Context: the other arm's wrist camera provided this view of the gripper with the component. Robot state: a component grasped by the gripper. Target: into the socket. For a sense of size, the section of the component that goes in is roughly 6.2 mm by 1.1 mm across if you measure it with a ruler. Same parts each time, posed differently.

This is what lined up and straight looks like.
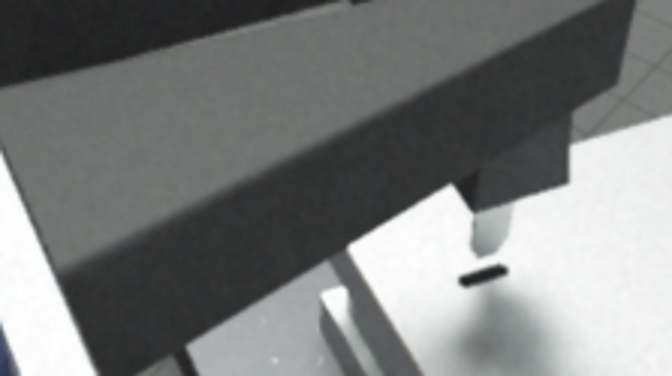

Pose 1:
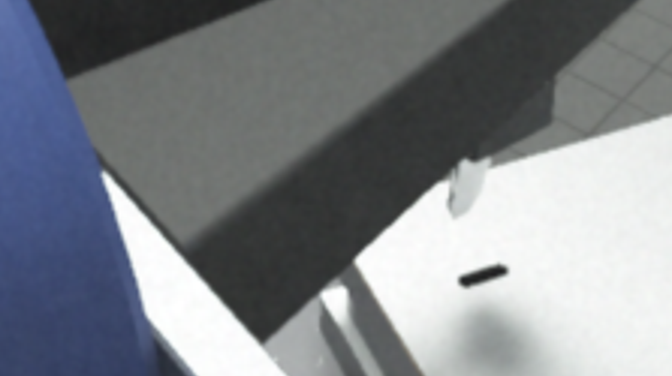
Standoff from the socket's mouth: 10.8 mm
